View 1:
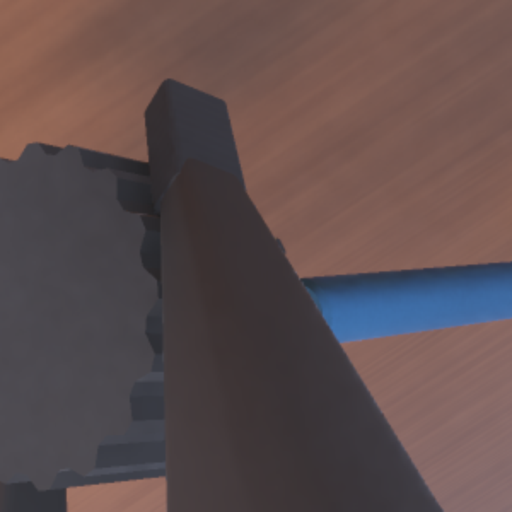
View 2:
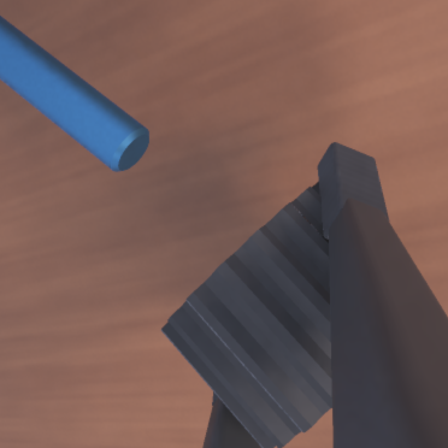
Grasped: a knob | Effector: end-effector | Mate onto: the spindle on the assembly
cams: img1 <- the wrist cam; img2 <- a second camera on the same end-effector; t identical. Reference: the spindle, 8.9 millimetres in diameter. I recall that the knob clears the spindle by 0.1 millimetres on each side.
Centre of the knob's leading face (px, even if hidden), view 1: [171, 317]
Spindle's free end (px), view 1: [299, 312]
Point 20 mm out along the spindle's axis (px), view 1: [187, 325]
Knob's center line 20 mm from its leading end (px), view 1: [44, 309]
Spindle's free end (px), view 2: [134, 152]
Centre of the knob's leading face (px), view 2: [242, 255]
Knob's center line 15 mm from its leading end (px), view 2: [310, 329]
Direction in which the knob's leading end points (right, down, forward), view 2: [-0.68, -0.71, 0.19]
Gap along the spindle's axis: 24.3 mm
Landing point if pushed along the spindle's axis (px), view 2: [128, 164]
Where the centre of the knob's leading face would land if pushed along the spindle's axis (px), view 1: [311, 302]
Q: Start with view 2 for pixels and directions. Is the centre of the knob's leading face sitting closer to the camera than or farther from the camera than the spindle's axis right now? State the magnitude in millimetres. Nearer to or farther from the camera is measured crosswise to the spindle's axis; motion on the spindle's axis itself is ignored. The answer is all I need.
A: Farther, 1.2 mm
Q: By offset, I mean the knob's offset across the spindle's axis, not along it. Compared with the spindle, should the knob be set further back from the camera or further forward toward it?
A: Further forward
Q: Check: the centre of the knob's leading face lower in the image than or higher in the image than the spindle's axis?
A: Lower
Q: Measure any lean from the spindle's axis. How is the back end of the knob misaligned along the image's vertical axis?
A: Tilted down
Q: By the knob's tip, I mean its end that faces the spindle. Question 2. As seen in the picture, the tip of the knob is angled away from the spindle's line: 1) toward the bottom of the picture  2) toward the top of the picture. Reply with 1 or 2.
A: 2
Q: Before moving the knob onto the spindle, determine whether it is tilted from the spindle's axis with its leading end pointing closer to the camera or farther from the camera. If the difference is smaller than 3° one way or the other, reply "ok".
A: Closer
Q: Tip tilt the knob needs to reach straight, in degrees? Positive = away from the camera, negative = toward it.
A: +6.2°
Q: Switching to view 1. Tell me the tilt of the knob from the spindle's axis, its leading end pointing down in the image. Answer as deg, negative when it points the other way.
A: 5.7
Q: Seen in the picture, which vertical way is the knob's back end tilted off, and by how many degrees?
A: Up, 5.7°
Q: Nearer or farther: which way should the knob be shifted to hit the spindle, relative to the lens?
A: Farther
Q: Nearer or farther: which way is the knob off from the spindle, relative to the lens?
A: Nearer
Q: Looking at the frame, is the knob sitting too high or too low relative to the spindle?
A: Too high
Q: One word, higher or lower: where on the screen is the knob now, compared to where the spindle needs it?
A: higher
